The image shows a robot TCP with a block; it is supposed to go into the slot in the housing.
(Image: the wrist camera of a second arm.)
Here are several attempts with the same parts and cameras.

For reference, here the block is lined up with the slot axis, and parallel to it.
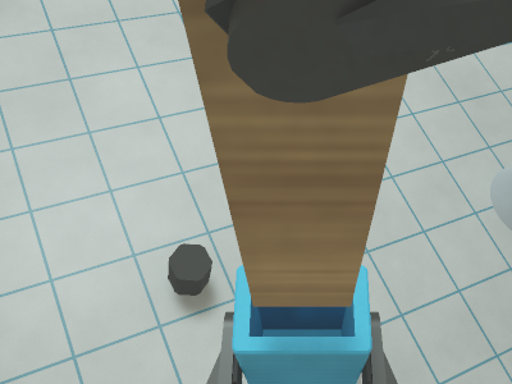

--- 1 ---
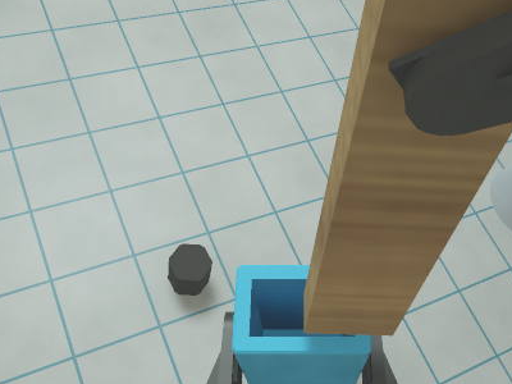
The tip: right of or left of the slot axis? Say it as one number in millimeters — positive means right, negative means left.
8.6
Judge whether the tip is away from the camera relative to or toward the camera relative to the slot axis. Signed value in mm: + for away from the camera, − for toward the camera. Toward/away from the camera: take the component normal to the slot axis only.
-0.8
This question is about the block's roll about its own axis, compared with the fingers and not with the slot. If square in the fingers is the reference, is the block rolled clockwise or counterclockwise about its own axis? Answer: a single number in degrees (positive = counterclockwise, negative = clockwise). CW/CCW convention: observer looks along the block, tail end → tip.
0
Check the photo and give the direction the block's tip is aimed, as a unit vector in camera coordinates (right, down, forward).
[-0.09, 0.55, 0.83]
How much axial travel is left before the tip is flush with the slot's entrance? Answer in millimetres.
1.3 mm

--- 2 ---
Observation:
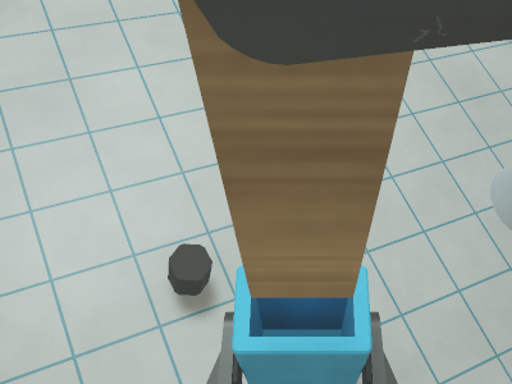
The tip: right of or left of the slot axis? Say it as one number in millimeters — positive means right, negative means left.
0.0
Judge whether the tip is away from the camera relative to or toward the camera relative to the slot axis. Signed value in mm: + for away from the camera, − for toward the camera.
-0.1
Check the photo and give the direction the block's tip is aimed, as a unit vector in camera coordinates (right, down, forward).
[0.00, 0.45, 0.89]
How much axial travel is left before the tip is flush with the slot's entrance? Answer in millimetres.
16.9 mm

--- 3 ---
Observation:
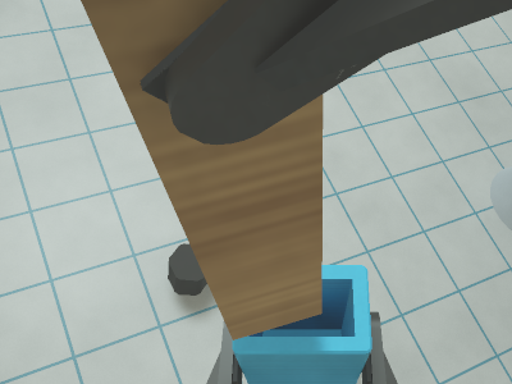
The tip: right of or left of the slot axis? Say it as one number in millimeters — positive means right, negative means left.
-5.5
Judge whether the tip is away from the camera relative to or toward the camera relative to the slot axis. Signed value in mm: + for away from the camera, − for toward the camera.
-1.3
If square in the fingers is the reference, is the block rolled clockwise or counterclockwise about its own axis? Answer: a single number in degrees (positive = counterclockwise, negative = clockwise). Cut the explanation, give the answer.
0
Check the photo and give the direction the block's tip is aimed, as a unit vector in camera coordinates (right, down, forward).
[0.03, 0.49, 0.87]
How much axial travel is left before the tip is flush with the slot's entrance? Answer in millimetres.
5.5 mm

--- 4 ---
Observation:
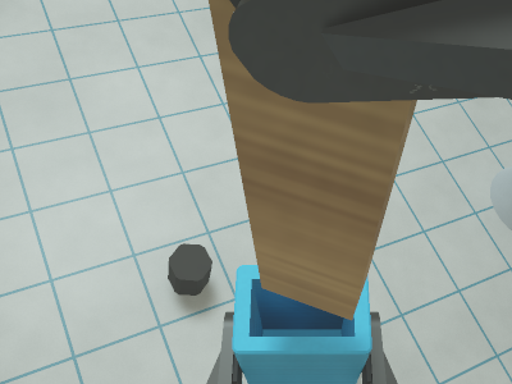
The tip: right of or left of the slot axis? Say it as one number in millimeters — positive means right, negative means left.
2.1
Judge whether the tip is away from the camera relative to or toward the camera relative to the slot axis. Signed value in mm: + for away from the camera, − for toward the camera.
0.6
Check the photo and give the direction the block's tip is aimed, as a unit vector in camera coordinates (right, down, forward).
[0.00, 0.45, 0.89]
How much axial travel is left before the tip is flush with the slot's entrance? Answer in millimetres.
11.1 mm

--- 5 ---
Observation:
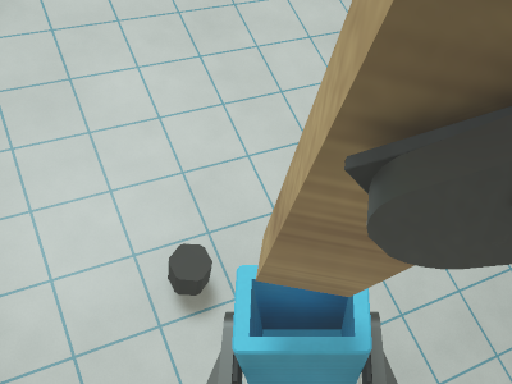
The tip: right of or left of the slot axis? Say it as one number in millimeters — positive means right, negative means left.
0.7
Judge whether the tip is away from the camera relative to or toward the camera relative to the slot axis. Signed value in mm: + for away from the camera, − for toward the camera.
3.0
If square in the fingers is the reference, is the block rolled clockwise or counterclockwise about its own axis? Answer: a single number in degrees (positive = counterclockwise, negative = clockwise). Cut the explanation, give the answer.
0
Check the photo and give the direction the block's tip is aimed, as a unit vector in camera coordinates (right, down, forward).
[-0.15, 0.24, 0.96]
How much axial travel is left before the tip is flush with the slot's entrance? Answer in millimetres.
13.0 mm

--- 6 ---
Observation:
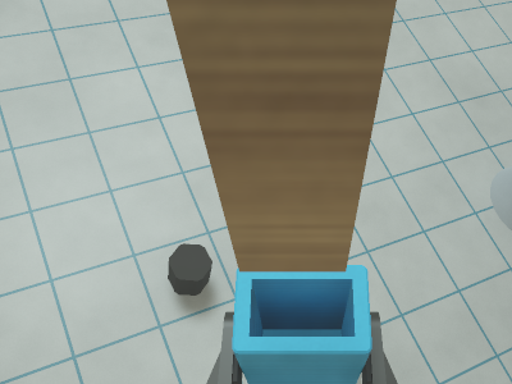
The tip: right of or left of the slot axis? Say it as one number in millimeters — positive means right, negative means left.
-1.4
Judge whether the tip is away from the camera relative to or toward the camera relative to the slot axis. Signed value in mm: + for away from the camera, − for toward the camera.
2.3
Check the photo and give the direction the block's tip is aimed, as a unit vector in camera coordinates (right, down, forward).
[0.00, 0.45, 0.89]
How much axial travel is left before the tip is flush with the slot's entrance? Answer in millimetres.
21.7 mm

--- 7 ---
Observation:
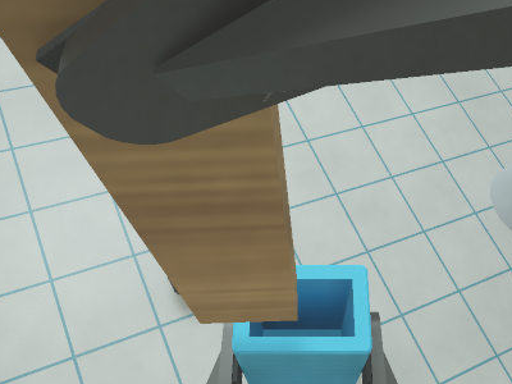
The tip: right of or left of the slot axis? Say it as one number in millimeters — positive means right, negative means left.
-9.1
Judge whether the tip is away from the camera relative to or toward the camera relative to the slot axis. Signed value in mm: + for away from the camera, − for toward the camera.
-1.2
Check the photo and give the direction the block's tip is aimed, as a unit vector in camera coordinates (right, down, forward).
[0.03, 0.44, 0.90]
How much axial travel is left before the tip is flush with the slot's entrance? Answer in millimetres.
11.2 mm
